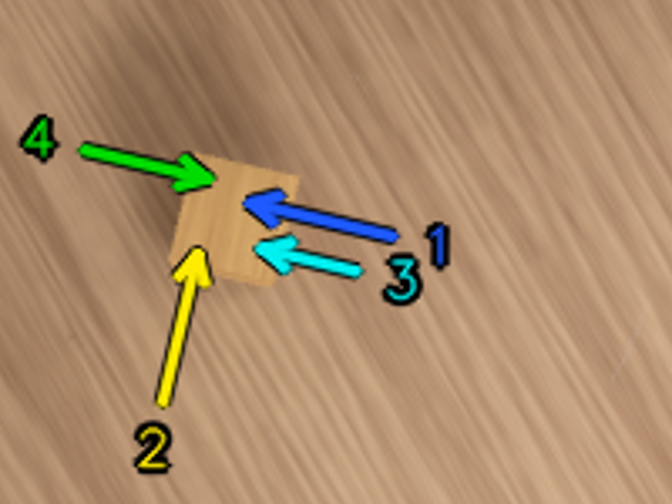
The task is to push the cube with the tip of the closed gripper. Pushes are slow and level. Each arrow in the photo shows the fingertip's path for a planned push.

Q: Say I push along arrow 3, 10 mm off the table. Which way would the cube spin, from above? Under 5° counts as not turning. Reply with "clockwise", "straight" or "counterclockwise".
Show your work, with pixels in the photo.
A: The push goes from (356, 271) to (262, 249).
In the photo, it goes mostly left.
The center of mass is at (232, 223).
The push's line passes below the center of mass.
Pushing left, below the center of mass, turns it clockwise.
Answer: clockwise
